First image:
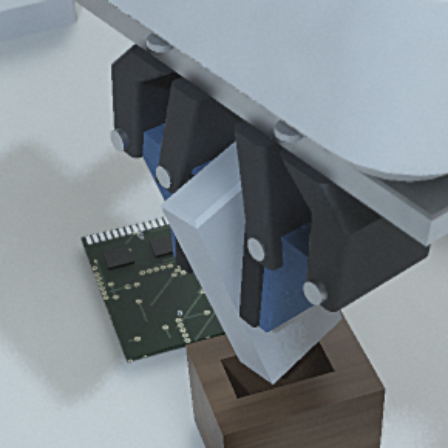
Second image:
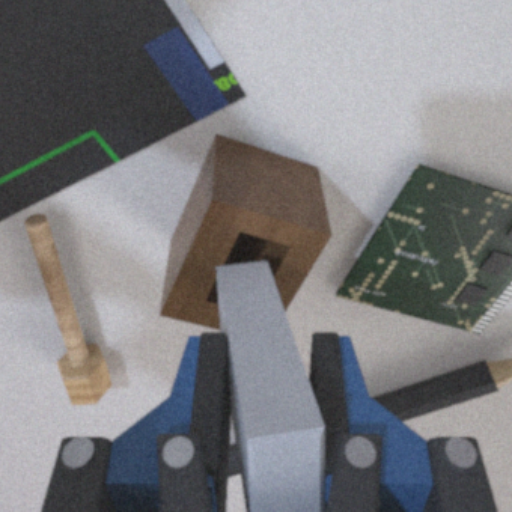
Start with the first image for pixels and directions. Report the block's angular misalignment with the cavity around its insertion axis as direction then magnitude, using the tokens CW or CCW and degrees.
CCW 23

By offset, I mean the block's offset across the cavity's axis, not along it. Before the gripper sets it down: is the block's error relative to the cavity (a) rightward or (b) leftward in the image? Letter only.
a

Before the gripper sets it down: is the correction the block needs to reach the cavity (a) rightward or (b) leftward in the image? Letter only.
b

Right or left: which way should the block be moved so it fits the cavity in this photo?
left

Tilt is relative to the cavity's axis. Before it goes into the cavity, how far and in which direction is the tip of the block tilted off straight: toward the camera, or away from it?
4° away from the camera

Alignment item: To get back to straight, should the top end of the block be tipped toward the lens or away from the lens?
The top end should be tipped 4° away from the lens.

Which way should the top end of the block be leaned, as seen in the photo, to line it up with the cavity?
Right

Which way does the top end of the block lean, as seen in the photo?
Left

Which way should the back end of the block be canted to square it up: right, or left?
It should be canted right.

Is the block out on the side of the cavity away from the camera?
Yes

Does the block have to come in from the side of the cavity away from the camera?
Yes
